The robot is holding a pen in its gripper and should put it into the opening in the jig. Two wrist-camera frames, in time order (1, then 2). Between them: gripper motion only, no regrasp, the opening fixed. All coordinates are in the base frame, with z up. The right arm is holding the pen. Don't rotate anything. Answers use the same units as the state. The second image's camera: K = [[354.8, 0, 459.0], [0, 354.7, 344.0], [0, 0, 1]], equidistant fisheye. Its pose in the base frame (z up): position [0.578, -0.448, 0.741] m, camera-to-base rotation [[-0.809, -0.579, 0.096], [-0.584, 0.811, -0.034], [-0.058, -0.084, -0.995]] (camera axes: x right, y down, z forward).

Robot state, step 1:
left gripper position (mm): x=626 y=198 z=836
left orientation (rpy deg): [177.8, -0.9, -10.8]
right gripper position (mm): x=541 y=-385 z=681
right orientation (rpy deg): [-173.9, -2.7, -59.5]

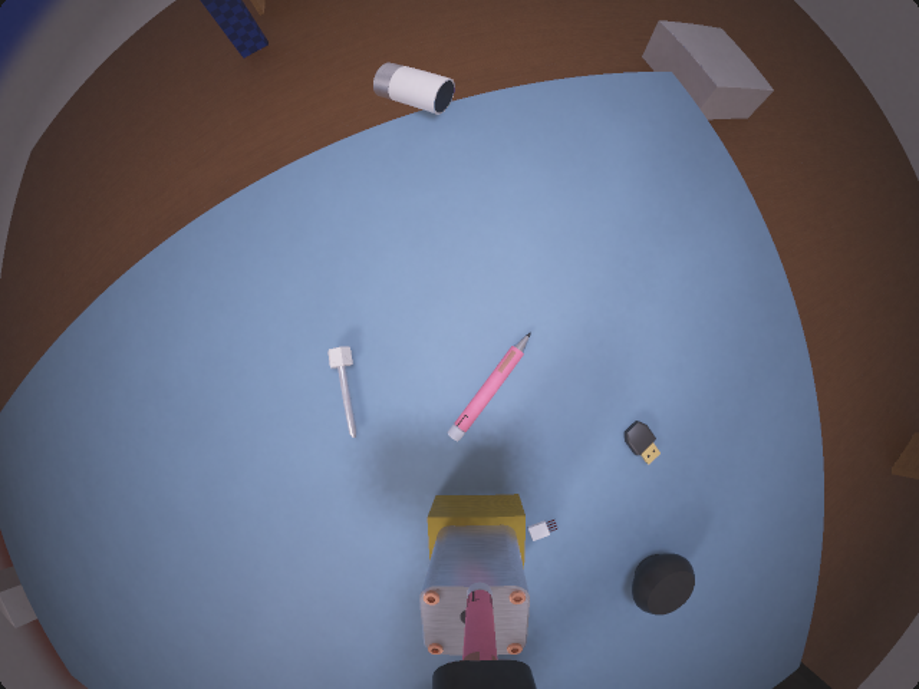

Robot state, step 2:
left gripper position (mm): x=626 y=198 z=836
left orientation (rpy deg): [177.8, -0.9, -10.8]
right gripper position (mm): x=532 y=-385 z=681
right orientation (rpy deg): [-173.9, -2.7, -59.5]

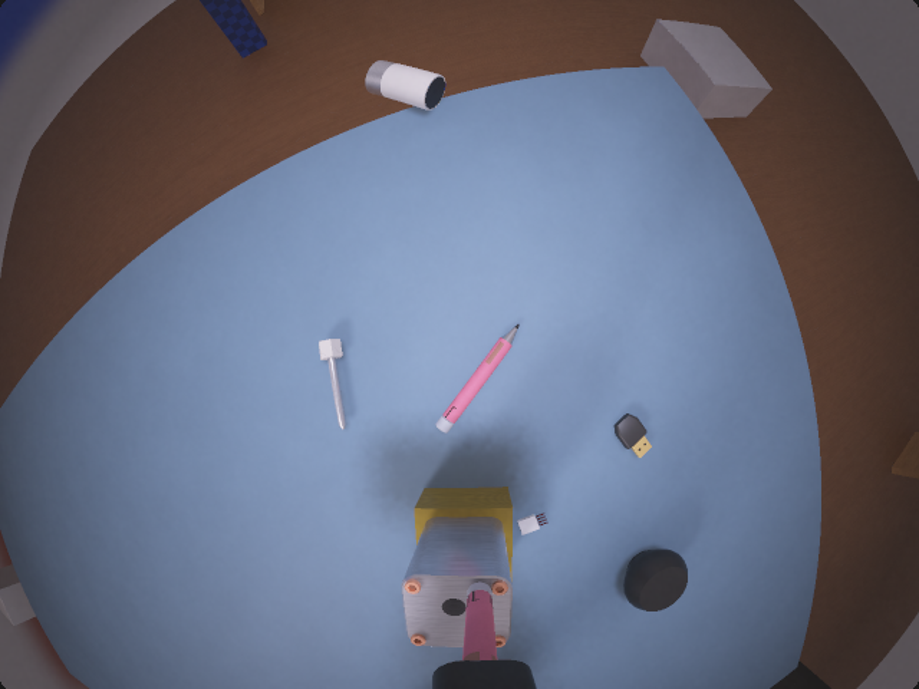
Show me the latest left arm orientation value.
[177.8, -0.9, -10.8]
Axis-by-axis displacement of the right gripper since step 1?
x=-9 y=0 z=0
